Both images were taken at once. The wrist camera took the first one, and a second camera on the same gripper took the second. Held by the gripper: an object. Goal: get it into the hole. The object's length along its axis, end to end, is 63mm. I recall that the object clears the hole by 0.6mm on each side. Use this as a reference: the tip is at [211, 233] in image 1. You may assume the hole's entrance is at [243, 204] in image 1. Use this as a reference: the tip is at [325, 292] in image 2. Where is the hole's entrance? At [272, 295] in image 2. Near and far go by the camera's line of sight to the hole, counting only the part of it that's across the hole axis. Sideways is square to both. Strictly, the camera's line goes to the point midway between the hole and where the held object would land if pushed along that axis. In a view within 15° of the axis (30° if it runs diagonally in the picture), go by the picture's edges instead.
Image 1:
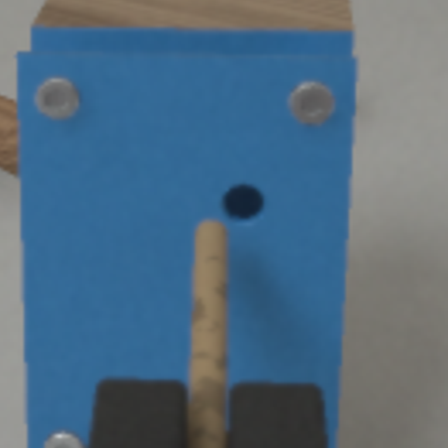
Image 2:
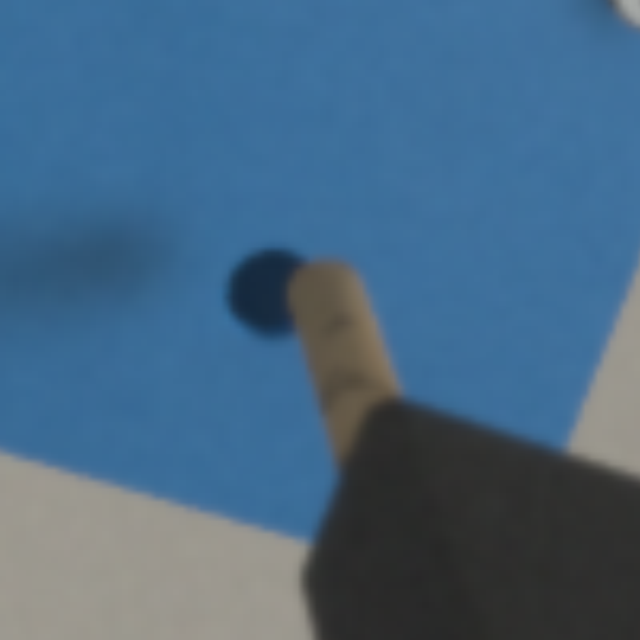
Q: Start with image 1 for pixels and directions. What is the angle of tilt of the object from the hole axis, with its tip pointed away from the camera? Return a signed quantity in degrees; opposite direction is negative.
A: -5
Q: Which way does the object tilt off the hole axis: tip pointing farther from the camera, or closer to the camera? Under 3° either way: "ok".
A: Closer
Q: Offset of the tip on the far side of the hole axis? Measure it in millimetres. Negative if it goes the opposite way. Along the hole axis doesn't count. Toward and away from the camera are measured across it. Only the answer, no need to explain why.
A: 0
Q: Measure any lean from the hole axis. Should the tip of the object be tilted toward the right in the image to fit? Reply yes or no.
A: yes
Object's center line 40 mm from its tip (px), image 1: [208, 403]
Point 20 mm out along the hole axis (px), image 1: [239, 263]
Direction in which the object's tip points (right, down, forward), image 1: [0.10, -0.46, 0.88]
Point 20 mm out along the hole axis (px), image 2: [344, 427]
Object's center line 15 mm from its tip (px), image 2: [358, 395]
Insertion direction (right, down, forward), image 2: [-0.06, -0.20, 0.98]
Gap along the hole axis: 10 mm
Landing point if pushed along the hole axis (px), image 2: [290, 234]
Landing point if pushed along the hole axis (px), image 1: [214, 205]
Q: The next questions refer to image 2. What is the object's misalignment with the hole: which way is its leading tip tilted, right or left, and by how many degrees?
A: Right, 5 degrees
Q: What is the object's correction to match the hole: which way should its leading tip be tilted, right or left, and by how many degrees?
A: Left, 5 degrees
